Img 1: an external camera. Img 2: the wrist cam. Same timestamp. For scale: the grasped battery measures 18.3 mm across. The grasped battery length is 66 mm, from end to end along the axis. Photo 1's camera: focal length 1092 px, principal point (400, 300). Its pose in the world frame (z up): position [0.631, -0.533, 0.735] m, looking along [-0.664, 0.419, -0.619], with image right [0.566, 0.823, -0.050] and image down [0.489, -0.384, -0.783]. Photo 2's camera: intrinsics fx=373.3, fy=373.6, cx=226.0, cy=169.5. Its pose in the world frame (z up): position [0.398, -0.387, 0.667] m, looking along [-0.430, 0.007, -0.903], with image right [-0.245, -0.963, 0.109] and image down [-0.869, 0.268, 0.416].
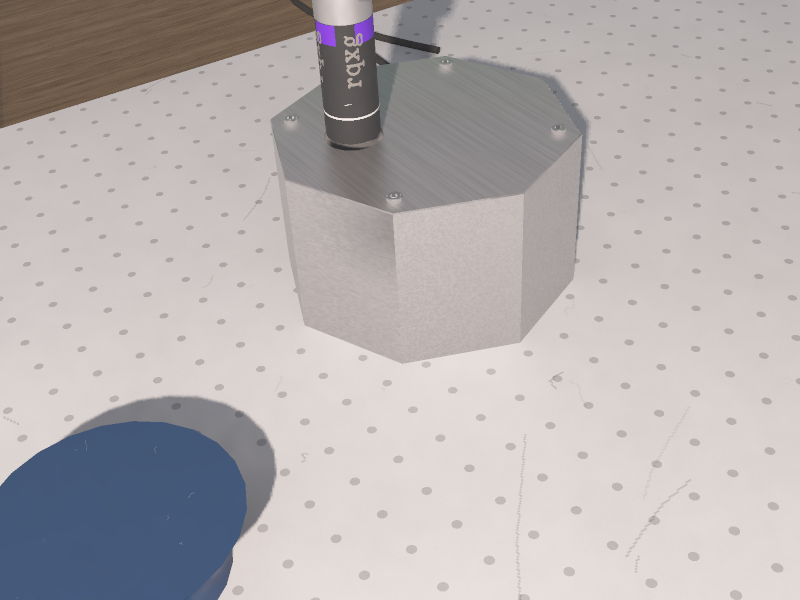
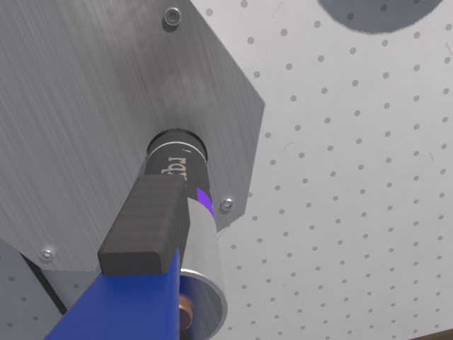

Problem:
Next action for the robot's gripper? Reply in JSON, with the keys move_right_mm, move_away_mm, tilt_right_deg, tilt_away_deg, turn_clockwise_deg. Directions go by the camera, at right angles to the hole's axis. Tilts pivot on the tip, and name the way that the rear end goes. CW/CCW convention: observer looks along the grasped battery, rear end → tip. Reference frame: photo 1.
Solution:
{"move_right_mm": -0.1, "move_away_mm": 0.3, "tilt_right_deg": 0, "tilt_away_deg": 0, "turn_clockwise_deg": 0}
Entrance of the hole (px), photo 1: (353, 135)
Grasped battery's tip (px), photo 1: (353, 131)
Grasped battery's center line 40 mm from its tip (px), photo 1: (343, 17)
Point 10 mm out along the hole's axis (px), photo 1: (351, 108)
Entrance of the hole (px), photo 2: (177, 157)
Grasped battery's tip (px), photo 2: (176, 158)
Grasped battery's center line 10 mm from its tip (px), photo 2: (176, 171)
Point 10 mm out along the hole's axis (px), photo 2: (176, 170)
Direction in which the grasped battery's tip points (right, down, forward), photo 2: [-0.11, -0.42, 0.90]
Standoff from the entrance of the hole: 1.6 mm
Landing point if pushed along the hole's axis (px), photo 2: (177, 156)
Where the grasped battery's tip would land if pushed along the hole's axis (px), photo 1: (353, 135)
